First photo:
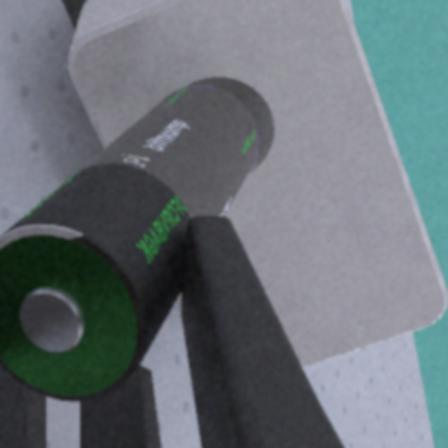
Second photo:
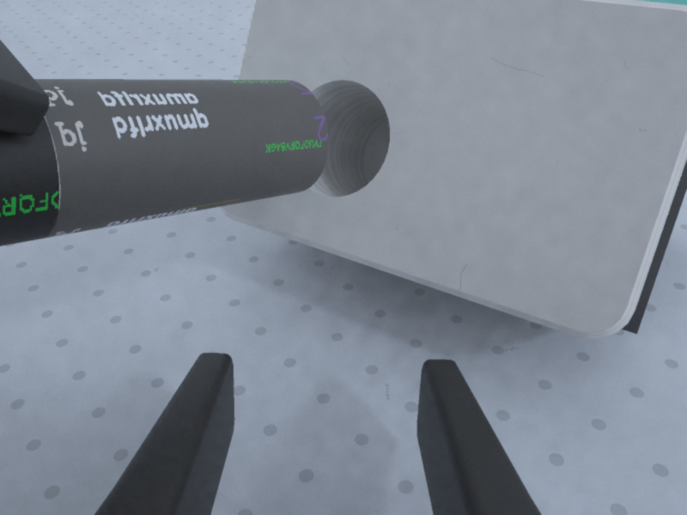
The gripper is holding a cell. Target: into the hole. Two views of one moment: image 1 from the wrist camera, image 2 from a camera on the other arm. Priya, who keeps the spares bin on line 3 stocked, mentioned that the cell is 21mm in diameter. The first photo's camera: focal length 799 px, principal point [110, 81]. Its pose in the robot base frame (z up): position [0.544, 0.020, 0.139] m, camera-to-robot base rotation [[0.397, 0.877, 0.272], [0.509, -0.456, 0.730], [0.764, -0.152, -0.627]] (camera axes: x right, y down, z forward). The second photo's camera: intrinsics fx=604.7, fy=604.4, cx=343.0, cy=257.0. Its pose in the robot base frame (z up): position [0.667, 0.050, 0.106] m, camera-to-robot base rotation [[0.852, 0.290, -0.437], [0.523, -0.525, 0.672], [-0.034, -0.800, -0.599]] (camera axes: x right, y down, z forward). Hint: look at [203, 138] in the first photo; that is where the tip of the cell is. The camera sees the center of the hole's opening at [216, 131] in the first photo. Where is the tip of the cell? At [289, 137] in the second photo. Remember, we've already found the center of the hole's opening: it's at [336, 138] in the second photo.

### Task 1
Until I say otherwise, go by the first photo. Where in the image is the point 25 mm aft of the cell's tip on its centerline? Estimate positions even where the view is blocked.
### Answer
[167, 181]

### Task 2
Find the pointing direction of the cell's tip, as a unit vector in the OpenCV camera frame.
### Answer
[0.34, -0.21, 0.92]

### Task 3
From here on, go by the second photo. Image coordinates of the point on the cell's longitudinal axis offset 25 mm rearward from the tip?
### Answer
[175, 147]

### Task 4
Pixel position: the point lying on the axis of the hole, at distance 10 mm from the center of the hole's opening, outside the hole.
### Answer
[311, 130]

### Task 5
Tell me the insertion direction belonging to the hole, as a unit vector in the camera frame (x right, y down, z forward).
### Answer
[0.46, -0.02, 0.89]

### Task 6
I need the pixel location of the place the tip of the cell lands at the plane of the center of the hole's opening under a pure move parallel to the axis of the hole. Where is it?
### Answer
[317, 145]

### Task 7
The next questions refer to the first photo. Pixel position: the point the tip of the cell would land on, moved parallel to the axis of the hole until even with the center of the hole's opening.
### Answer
[199, 118]

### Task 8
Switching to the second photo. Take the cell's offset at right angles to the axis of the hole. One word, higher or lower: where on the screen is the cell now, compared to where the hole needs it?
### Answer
lower

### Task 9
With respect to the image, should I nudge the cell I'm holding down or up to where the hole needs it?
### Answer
up

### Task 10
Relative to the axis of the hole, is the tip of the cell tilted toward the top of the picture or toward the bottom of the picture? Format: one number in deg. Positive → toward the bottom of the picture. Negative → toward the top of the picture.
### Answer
-15

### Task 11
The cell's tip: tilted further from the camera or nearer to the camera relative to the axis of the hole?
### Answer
Nearer

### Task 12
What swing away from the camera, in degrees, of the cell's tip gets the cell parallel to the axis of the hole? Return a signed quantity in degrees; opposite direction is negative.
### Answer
11

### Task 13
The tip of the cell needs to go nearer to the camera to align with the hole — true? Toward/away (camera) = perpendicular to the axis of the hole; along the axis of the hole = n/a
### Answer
Yes
